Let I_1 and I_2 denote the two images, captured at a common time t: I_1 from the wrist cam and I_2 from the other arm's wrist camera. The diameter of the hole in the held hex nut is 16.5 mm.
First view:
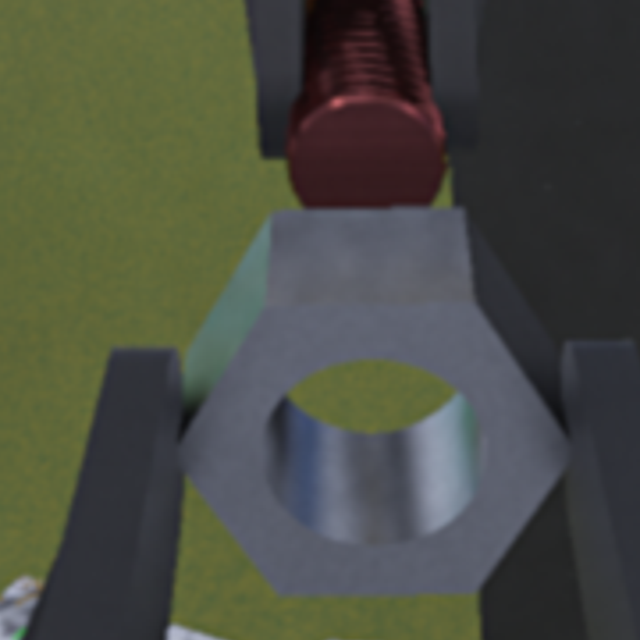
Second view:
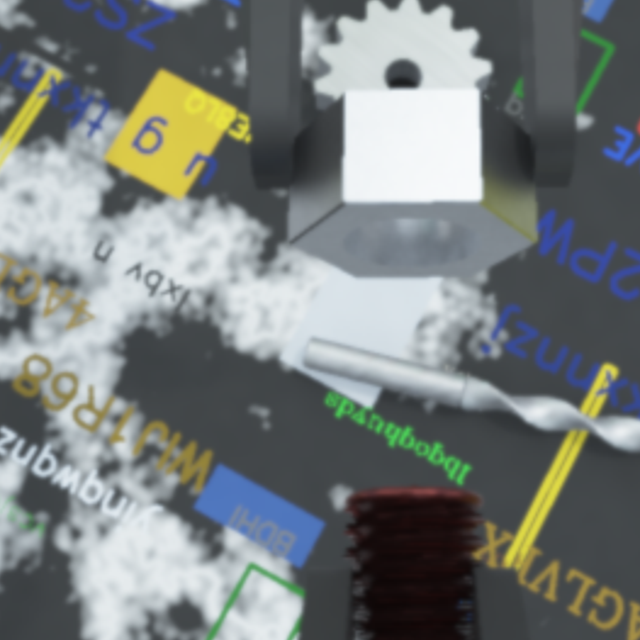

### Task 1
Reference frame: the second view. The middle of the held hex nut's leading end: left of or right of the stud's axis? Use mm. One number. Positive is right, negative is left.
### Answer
0.0

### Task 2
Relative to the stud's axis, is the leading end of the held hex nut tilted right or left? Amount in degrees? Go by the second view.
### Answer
0°
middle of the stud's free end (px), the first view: (366, 168)
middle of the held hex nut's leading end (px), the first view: (370, 347)
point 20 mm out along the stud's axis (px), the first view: (369, 281)
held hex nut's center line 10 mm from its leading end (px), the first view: (372, 424)
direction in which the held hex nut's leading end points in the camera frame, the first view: [0.03, -0.36, 0.93]
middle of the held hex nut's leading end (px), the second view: (412, 244)
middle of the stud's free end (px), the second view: (413, 496)
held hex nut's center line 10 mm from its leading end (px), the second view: (412, 166)
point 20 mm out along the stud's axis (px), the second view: (412, 323)
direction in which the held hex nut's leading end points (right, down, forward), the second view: [0.00, 0.95, -0.31]
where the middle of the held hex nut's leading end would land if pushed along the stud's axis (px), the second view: (413, 496)
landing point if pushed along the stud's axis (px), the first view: (366, 168)
